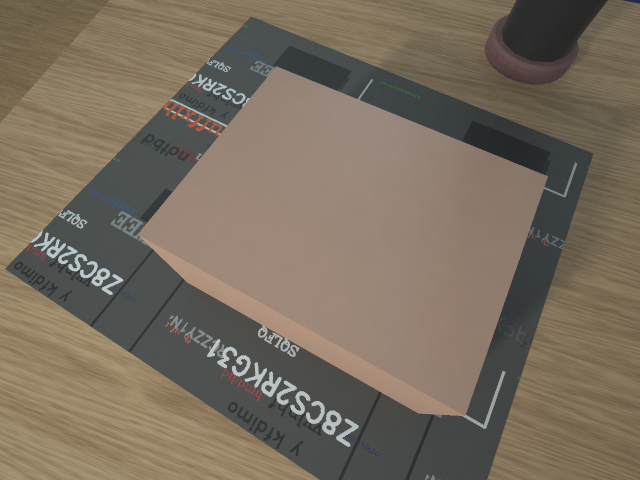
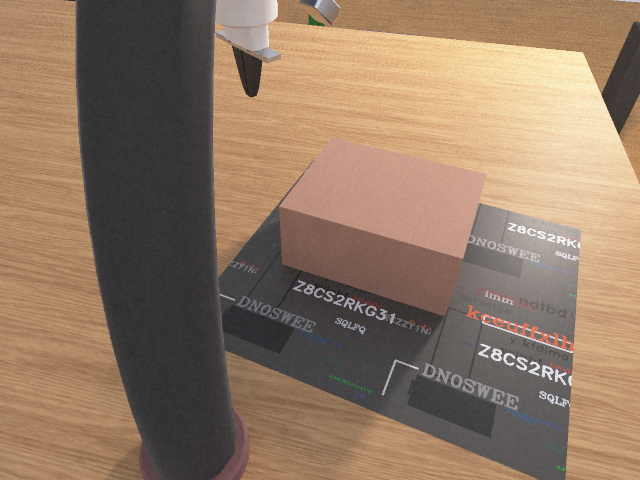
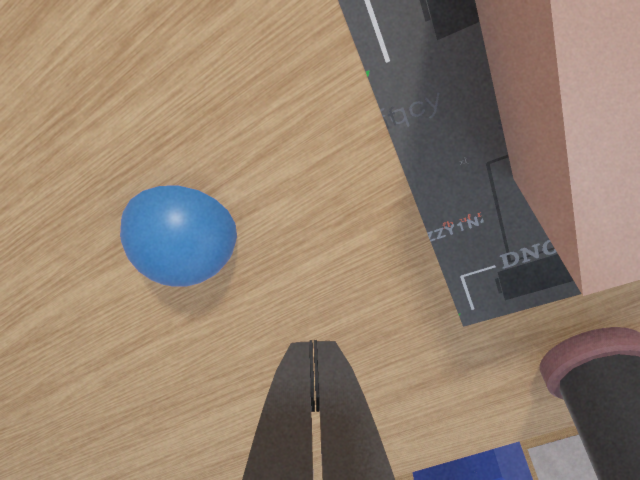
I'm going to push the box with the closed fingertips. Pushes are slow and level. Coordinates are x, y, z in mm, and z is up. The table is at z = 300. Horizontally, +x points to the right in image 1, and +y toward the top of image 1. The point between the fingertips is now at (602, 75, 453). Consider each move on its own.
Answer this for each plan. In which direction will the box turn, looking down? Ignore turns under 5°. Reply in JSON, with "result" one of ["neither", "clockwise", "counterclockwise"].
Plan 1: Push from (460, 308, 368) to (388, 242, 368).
{"result": "counterclockwise"}
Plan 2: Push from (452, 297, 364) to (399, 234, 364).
{"result": "counterclockwise"}
